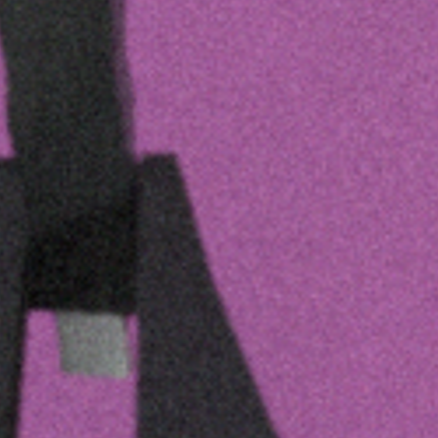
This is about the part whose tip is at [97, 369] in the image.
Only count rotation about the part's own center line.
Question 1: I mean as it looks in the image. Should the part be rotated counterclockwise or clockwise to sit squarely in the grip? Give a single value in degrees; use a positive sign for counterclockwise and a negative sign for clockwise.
13
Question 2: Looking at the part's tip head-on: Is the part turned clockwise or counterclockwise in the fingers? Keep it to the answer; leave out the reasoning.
Counterclockwise
